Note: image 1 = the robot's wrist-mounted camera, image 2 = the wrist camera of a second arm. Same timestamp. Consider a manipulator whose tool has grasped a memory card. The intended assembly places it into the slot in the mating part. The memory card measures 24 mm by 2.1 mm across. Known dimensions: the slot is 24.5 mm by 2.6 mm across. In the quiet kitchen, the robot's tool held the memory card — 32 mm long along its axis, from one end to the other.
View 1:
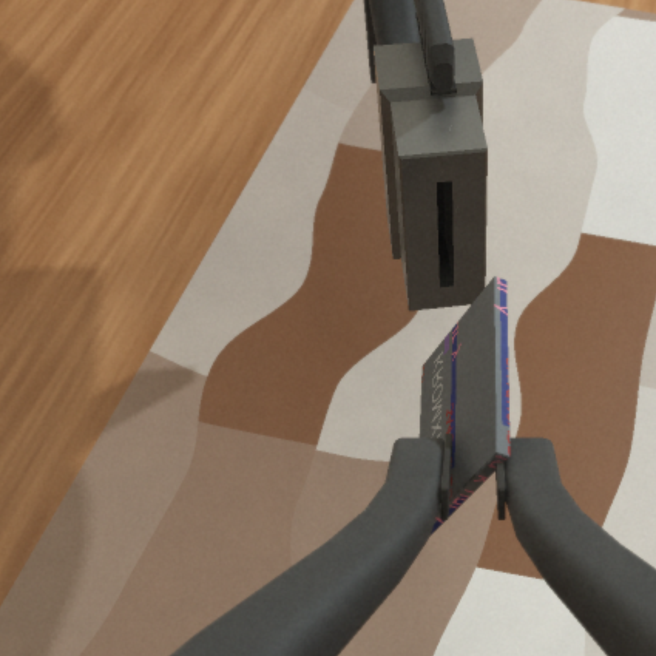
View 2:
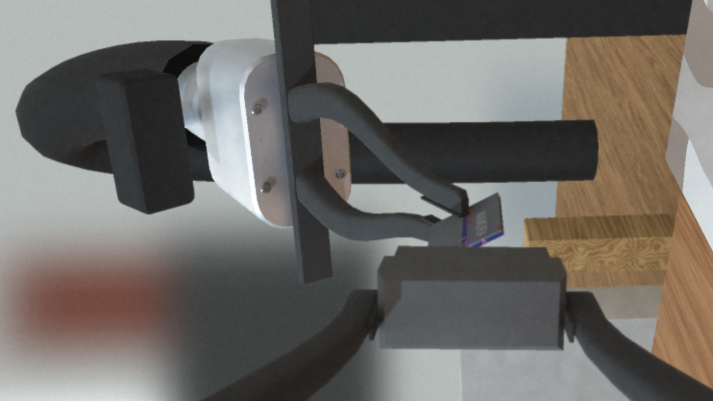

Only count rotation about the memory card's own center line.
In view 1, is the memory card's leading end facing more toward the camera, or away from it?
Away
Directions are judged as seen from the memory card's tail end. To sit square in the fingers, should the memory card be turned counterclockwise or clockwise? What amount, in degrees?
28° counterclockwise
